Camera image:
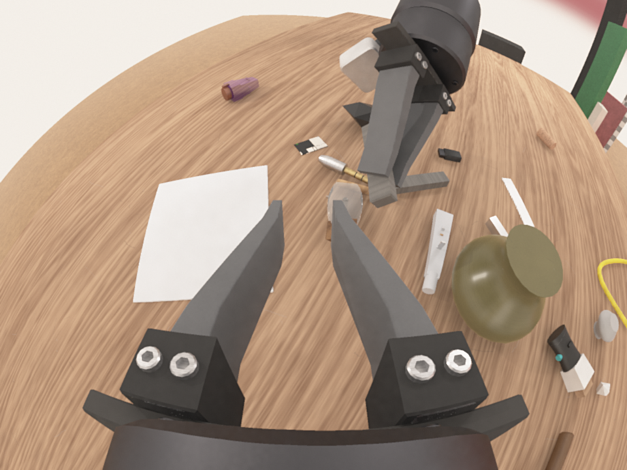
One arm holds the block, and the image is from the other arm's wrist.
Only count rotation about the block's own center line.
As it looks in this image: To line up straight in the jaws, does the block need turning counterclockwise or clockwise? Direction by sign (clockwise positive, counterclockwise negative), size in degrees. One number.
-4
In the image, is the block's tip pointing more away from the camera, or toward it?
Toward
